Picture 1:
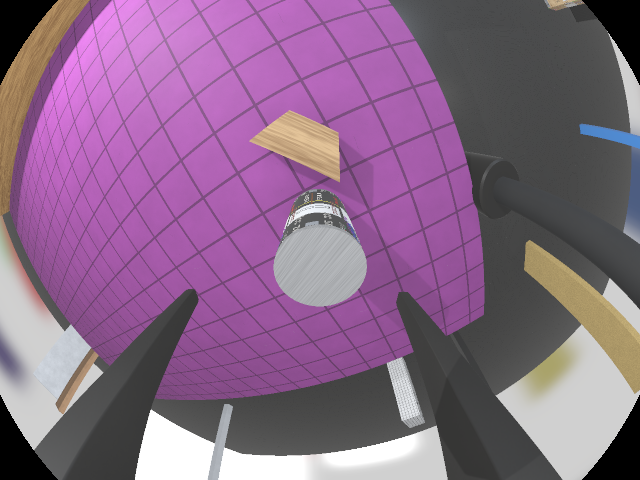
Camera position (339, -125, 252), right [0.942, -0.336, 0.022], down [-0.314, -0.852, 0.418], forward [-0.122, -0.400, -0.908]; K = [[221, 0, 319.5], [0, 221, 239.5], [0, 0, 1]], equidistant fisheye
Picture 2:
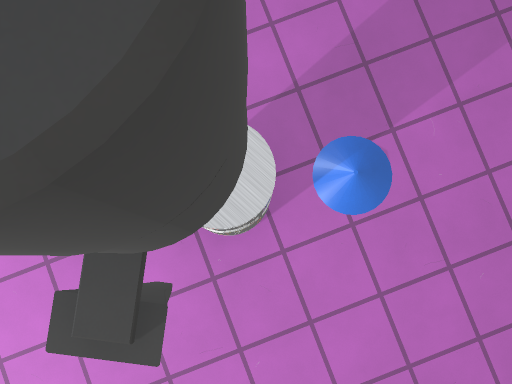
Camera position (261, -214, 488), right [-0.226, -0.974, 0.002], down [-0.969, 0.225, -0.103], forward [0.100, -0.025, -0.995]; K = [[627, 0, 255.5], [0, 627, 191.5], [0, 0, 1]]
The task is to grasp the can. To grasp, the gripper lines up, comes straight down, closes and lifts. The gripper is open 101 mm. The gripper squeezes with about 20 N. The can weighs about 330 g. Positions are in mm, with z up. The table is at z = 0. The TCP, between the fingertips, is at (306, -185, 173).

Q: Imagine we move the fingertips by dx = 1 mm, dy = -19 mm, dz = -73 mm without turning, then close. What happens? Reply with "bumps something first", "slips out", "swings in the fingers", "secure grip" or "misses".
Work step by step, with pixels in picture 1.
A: Open fingertips: (249, 256) and (374, 256)
Their height above the table: 99 mm
Way in: clear.
The fingers overlap it by 23 mm from their tips.
Width at the pads: 66 mm
Once gripped, the pads press on it head-on.
Weight: about 330 g
Center of mass: (318, 236), 2 mm horizontally from the middle of where it's gripped
The pads can hold that.
Answer: secure grip

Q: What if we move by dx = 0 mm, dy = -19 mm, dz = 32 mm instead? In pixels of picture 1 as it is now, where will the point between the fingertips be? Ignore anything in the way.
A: (306, 379)

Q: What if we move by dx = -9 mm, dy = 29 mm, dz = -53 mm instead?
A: (270, 214)

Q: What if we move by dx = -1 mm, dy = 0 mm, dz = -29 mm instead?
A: (295, 267)

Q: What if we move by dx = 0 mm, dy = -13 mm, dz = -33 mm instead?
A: (305, 281)
